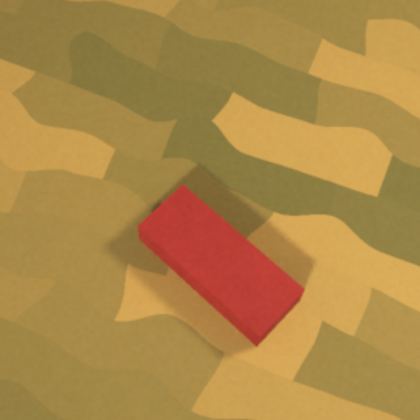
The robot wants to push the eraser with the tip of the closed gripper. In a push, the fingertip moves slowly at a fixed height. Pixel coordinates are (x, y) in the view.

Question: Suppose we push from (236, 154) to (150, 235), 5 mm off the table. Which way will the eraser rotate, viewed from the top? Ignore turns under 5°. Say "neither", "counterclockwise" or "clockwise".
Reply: counterclockwise
